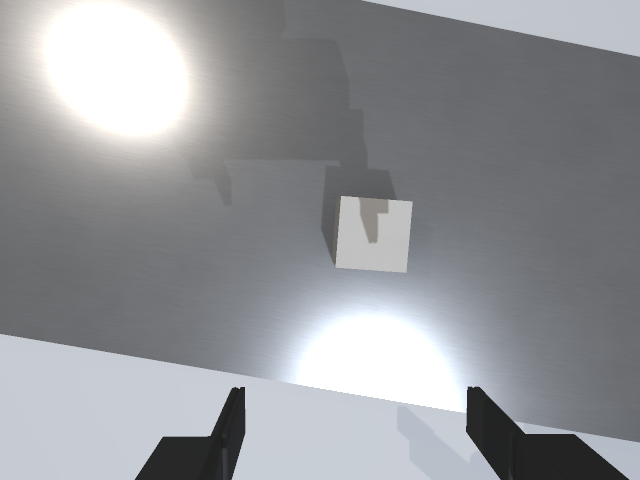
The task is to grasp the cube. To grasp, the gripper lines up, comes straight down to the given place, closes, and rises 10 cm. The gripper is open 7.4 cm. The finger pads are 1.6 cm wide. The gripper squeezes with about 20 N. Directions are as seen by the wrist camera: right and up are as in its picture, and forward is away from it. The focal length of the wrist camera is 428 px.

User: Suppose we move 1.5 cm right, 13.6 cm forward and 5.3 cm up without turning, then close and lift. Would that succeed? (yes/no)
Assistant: yes
